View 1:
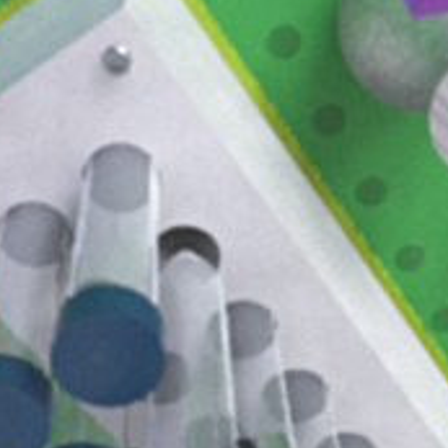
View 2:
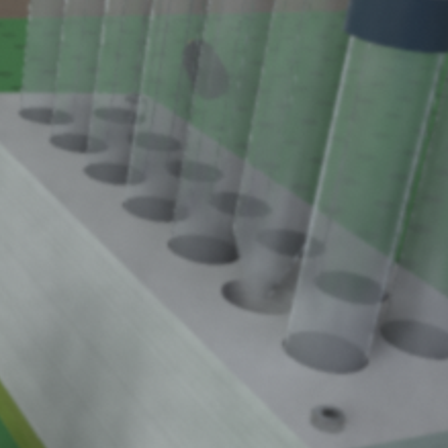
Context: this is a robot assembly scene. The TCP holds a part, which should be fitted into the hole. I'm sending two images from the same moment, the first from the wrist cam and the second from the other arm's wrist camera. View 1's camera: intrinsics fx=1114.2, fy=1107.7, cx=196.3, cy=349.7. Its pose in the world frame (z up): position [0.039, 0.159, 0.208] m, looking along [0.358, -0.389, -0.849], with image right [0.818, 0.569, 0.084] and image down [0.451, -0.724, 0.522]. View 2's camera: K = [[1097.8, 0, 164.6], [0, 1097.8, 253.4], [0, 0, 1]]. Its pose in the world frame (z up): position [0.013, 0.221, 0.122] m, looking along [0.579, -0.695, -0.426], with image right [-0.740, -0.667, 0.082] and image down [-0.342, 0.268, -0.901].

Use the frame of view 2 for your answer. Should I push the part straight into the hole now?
Yes. It's lined up and straight, so guide it straight in.
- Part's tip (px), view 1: [185, 258]
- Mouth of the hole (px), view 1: [184, 257]
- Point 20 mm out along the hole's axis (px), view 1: [186, 324]
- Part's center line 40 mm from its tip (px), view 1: [190, 405]
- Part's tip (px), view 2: [258, 295]
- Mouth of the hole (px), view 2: [259, 296]
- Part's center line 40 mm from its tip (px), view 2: [312, 30]
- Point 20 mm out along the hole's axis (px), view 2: [285, 170]
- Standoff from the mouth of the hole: 0.2 mm
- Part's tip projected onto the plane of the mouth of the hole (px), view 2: [258, 296]
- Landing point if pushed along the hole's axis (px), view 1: [185, 257]
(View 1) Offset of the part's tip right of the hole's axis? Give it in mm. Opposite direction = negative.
0.2
